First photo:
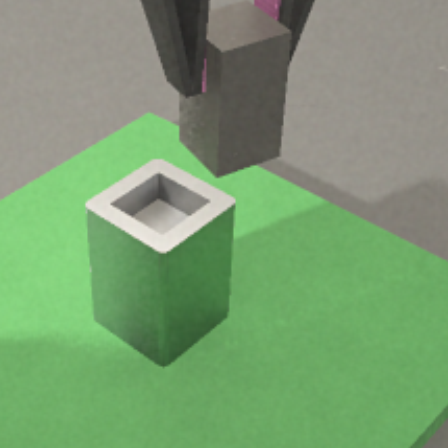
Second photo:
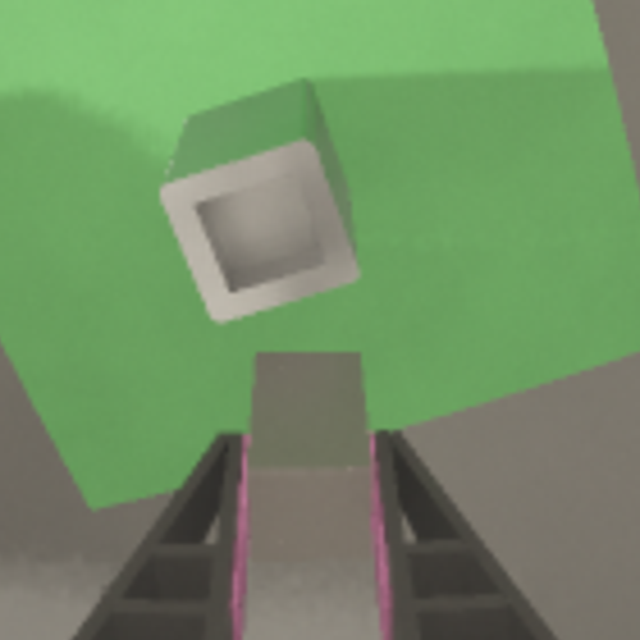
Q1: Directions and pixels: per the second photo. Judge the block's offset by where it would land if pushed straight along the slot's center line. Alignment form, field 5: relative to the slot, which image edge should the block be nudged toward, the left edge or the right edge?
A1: Left edge

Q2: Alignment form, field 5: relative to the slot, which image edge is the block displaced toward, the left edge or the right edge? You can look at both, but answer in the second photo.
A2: Right edge

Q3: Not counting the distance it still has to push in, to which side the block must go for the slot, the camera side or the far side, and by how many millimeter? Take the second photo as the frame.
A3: To the camera side, 14.8 mm.

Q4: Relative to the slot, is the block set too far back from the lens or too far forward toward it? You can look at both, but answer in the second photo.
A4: Too far back from the lens, 14.8 mm.

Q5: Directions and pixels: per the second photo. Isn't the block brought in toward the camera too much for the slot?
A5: No

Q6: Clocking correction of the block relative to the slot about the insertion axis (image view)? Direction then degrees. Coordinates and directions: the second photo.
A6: CCW 18 deg
